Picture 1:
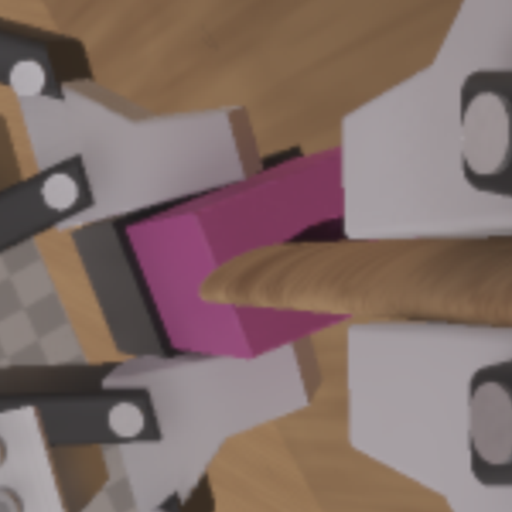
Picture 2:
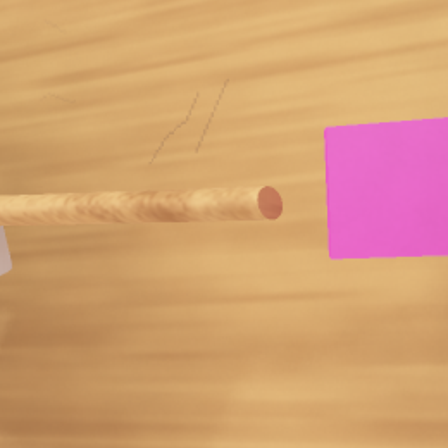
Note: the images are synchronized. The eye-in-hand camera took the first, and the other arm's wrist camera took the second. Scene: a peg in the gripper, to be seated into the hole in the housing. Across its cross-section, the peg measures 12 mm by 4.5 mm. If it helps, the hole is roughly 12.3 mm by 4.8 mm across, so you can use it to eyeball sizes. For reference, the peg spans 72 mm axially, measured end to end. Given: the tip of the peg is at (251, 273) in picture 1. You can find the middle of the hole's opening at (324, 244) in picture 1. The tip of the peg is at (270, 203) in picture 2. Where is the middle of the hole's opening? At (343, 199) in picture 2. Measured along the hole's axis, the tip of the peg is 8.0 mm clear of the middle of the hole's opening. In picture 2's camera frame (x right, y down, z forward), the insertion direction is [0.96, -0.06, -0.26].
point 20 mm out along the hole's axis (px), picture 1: (393, 237)
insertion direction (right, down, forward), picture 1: [-0.08, 0.01, 1.00]
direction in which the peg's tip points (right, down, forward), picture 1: [-0.10, -0.01, 0.99]
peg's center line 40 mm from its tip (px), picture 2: (14, 210)
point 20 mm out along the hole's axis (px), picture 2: (215, 206)
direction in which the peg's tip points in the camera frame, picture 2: [0.96, -0.03, -0.27]
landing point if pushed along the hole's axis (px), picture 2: (328, 200)
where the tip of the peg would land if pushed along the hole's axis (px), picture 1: (230, 274)
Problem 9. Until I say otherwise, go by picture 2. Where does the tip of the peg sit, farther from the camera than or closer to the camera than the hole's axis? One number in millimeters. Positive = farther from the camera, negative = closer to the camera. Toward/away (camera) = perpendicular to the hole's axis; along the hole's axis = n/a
-11
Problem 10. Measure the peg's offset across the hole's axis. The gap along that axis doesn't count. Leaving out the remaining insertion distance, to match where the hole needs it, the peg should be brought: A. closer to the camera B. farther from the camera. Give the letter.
B
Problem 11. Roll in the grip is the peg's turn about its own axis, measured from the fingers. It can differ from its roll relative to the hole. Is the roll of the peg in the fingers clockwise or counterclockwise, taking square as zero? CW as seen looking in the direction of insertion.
counterclockwise
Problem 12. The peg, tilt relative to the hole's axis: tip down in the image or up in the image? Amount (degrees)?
down, 1°
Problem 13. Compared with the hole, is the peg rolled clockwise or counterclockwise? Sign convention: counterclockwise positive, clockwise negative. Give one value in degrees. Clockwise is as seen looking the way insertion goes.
0
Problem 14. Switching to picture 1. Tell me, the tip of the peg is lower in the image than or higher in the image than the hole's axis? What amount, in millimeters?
lower, 3 mm
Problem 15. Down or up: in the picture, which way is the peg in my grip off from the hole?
down
